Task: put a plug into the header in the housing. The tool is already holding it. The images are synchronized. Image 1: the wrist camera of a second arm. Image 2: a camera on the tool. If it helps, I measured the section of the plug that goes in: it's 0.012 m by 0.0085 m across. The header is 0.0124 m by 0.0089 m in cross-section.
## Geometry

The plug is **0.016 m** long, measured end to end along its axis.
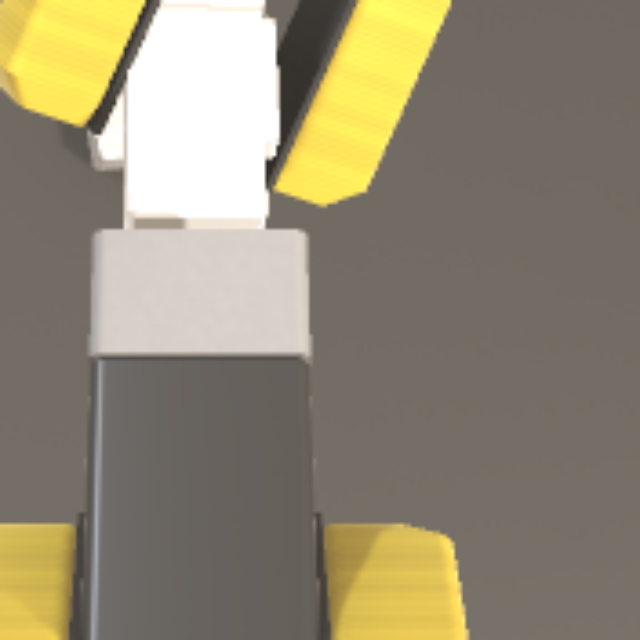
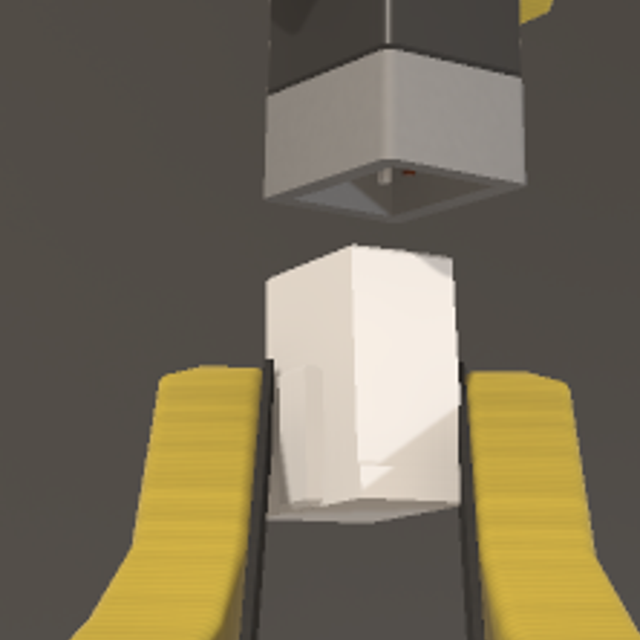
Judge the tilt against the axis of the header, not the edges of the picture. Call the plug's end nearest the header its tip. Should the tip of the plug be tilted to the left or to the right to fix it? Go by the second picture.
The tip should be tilted to the right.
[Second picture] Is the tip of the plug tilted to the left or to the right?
The tip is tilted to the left.
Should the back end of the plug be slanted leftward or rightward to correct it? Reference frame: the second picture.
It should be slanted leftward.
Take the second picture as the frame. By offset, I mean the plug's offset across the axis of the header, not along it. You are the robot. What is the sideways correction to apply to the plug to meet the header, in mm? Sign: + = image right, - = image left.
+2.5 mm
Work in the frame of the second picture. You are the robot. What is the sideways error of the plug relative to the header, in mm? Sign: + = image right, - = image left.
-2.5 mm
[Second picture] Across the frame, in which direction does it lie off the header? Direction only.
left
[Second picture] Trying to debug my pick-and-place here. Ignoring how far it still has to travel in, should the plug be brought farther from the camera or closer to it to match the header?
Closer
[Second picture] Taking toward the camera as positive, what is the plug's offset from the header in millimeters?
-4.2 mm
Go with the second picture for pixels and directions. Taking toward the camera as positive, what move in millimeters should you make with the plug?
4.2 mm
